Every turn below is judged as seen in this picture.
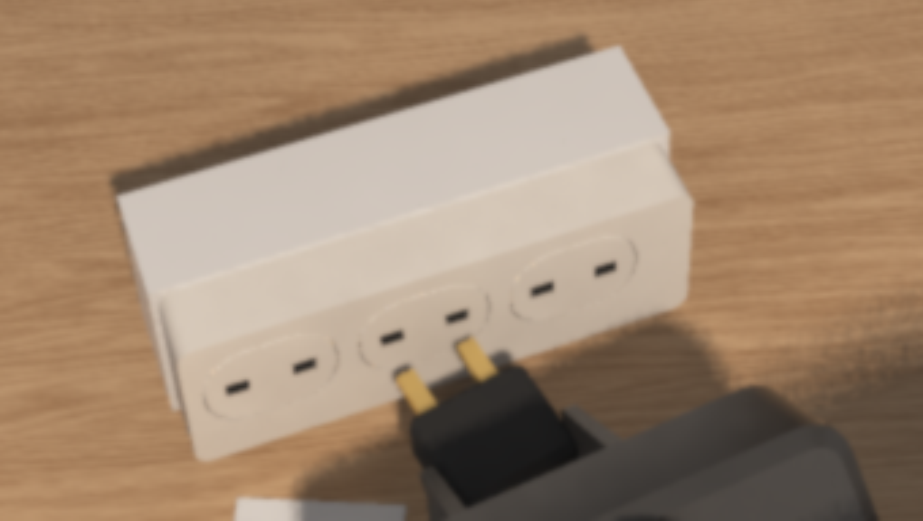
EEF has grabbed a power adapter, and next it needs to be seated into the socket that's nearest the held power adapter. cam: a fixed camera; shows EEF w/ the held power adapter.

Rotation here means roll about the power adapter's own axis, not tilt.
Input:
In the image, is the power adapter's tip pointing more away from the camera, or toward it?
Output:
away
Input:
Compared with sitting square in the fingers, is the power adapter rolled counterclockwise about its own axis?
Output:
no
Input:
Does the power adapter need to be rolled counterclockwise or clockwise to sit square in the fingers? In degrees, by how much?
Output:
4.8 degrees counterclockwise
